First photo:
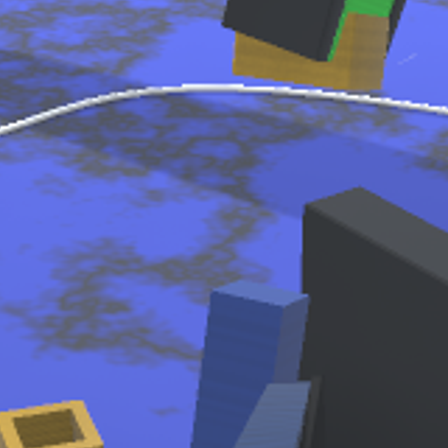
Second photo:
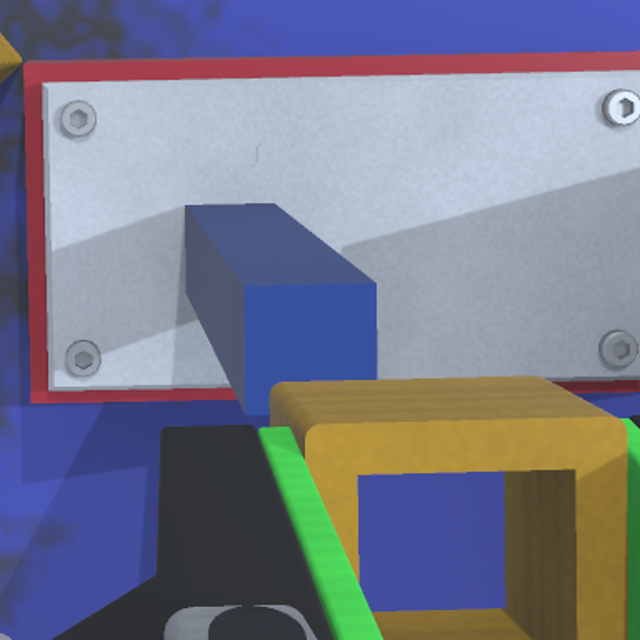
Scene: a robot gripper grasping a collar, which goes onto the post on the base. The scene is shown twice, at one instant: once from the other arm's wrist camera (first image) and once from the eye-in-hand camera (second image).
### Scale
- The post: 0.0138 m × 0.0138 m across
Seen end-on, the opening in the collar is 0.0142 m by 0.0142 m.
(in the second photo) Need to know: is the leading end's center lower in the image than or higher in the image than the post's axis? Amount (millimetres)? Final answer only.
lower, 3.2 mm
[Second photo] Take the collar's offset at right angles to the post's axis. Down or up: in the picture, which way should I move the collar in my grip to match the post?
up
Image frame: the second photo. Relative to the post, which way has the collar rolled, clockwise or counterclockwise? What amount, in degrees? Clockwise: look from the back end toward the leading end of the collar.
0°
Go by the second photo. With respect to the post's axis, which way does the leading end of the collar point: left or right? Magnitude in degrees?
left, 1°
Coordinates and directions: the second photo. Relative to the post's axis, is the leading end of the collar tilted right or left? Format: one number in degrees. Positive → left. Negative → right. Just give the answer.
+1
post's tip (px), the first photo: [261, 292]
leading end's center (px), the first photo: [308, 82]
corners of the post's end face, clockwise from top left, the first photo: [211, 290], [240, 279], [309, 295], [283, 306]
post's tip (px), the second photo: [310, 349]
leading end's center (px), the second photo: [410, 517]
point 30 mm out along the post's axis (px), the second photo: [382, 439]
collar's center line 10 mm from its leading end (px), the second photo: [454, 565]
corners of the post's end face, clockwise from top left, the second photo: [244, 285], [377, 283], [377, 413], [245, 415]
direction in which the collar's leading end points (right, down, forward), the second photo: [-0.02, -0.03, 1.00]
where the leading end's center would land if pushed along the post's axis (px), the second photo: [310, 380]
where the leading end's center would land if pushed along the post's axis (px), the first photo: [277, 296]
